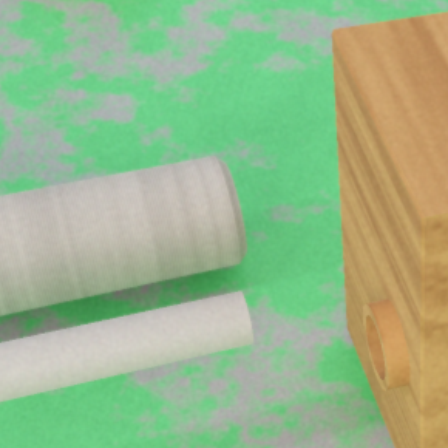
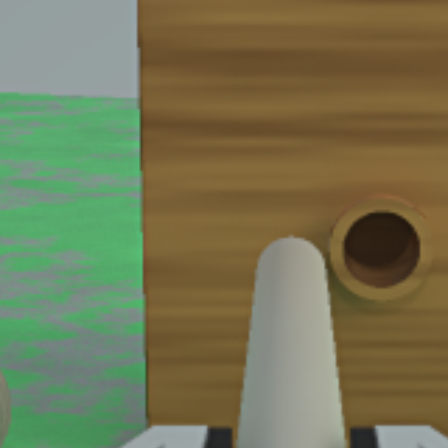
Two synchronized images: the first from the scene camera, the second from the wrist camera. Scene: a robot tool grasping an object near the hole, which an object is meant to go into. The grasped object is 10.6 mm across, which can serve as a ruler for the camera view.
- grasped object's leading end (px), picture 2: (291, 271)
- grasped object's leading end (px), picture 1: (247, 317)
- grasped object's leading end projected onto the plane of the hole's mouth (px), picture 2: (291, 247)

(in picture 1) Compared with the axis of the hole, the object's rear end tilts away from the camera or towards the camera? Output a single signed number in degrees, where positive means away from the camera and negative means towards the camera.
0

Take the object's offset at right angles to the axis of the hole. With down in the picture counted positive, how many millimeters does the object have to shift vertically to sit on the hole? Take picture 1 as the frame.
11.4 mm
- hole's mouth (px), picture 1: (375, 347)
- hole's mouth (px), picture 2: (381, 249)
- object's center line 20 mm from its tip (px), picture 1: (141, 340)
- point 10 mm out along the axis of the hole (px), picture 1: (324, 359)

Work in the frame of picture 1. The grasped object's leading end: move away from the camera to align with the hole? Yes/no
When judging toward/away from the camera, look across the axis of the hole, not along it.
no

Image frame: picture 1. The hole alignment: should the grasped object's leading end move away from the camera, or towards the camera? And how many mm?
10.0 mm towards
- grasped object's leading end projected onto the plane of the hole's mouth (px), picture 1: (353, 293)
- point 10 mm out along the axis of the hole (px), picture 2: (384, 260)

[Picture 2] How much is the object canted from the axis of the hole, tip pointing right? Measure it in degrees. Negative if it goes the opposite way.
0
